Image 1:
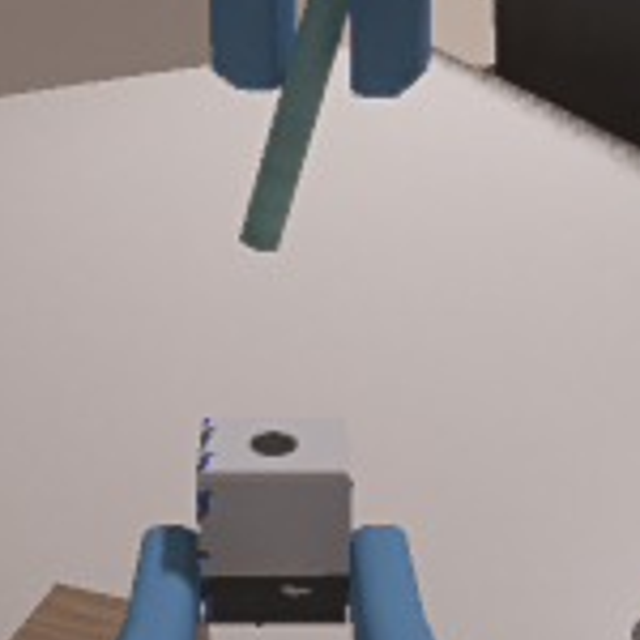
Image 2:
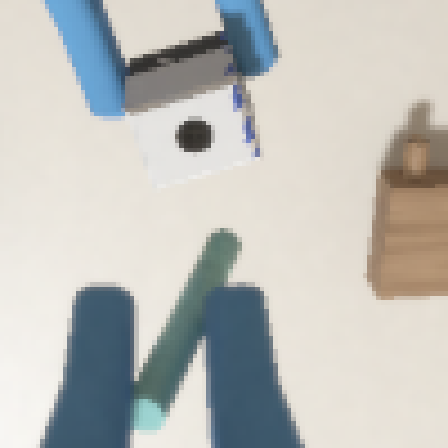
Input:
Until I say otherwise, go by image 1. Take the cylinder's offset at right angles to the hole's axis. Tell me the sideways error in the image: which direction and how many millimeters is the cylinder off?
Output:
Left, 1.5 mm

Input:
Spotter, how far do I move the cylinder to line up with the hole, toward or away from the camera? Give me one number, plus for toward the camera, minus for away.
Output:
+6.2 mm

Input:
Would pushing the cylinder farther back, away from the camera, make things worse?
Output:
Yes

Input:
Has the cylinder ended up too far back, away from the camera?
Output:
Yes

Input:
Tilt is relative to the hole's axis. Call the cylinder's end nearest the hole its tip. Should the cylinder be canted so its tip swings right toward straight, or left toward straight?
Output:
Right

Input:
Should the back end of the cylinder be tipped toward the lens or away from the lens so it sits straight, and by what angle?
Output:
Away from the lens, 5.8°

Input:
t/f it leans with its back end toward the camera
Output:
true

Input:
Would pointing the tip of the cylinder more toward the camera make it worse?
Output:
No
